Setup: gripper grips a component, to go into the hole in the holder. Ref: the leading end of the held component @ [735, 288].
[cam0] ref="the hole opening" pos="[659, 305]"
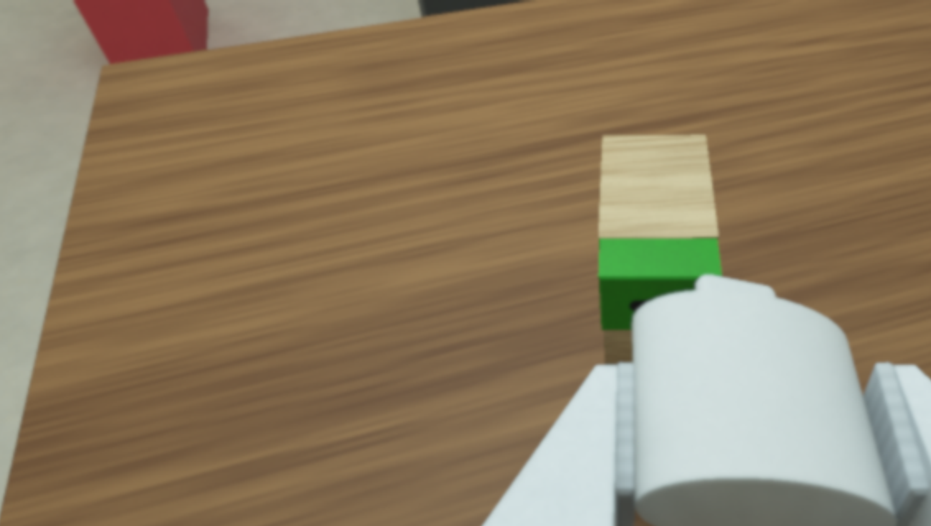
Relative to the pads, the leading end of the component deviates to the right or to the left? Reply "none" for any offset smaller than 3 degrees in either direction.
none
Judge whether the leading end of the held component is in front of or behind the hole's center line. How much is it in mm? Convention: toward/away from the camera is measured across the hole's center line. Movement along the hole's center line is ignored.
27 mm in front
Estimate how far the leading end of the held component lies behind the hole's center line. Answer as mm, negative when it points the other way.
-27
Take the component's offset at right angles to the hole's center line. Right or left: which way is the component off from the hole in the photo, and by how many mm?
Right, 12 mm
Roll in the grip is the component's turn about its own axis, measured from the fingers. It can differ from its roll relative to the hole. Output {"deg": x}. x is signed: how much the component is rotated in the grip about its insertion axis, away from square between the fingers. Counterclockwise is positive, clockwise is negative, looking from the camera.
{"deg": -15}
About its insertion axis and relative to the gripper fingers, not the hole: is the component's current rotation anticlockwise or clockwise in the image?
clockwise
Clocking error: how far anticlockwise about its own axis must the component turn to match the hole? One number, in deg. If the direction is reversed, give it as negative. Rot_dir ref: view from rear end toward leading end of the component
15
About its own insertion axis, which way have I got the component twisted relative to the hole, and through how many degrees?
Clockwise, through 15 degrees.
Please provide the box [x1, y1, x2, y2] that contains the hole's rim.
[629, 299, 688, 311]
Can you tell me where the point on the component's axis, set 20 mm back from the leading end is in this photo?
[753, 410]
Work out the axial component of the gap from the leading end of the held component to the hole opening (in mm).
26
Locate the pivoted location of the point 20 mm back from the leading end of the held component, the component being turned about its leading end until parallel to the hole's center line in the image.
[752, 410]
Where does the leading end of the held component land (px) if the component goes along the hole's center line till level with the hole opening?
[719, 172]
